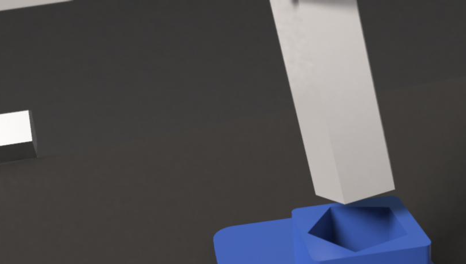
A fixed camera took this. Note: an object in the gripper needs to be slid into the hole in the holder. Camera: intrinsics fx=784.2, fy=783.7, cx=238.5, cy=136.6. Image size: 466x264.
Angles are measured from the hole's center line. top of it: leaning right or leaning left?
left

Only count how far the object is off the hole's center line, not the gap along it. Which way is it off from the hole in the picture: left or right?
Right

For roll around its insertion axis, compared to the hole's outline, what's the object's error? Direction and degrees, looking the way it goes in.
Clockwise 15°

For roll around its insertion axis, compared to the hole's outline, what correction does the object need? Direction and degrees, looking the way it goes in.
Counterclockwise 15°

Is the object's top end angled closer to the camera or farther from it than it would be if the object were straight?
It's angled farther from the camera.

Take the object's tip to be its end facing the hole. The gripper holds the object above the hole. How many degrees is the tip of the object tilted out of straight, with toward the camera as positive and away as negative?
+6°

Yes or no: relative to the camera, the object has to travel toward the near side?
Yes

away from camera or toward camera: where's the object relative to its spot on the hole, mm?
away from camera, 8.4 mm
